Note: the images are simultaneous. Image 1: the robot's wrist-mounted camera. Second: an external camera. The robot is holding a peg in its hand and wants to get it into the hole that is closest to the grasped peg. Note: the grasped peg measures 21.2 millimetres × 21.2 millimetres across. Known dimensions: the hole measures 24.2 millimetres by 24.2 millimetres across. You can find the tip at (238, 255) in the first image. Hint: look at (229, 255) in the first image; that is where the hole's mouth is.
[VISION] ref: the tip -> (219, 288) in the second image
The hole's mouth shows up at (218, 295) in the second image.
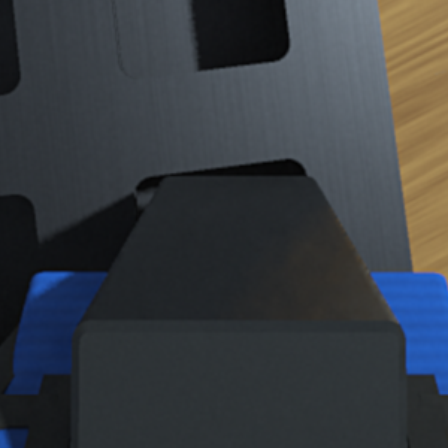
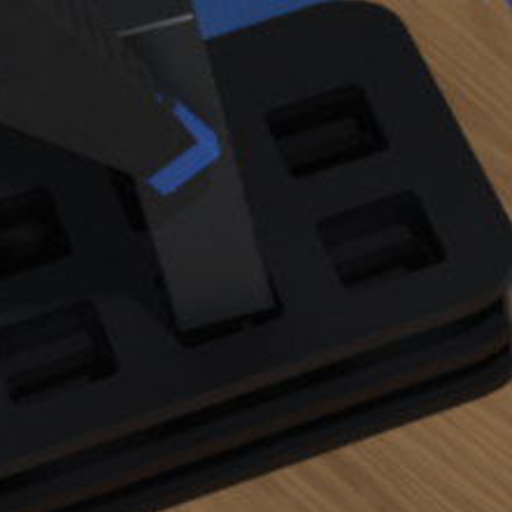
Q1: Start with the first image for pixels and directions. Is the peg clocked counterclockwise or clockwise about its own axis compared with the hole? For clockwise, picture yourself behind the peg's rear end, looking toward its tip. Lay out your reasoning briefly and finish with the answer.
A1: Across its tip, its midline runs from (164, 255) to (313, 255)
Matched to the hole, that would run from (164, 264) to (312, 246)
So it's rolled about 7° clockwise
Answer: clockwise
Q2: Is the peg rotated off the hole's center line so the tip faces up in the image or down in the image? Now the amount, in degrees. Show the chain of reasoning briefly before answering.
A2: Tip at (238, 255)
50 mm back along its center line: (238, 358)
If it were straight, that would be at (282, 343)
The difference has a component of 14.8 px down in the image
At about 11.42 px/mm, that's 14.8 / 11.42 = 1.3 mm
Its rear end leans asin(1.3 / 50) = 1° that way, so its tip points up in the image
Answer: up, 1°
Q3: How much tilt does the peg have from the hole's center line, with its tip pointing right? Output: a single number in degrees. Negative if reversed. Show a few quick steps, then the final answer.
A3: Tip at (238, 255)
50 mm back along its center line: (238, 358)
If it were straight, that would be at (282, 343)
The difference has a component of 43.7 px left
At about 11.06 px/mm, that's 43.7 / 11.06 = 4.0 mm
Its rear end leans asin(4.0 / 50) = 5° that way, so its tip points right
Answer: 5
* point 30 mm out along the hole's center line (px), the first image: (248, 298)
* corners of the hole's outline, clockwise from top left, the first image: (131, 178), (304, 156), (327, 332), (151, 358)
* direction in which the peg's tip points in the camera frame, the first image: [0.00, 0.07, 1.00]
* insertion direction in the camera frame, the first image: [-0.08, 0.09, 0.99]
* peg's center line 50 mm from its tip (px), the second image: (169, 114)
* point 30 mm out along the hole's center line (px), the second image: (195, 201)
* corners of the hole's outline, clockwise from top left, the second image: (150, 276), (254, 240), (288, 315), (182, 352)
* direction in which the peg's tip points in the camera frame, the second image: [0.12, 0.68, 0.72]
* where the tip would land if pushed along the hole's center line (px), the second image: (222, 298)
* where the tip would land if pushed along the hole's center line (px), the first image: (236, 251)
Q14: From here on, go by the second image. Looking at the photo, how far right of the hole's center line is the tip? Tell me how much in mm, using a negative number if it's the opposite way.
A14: 0.5
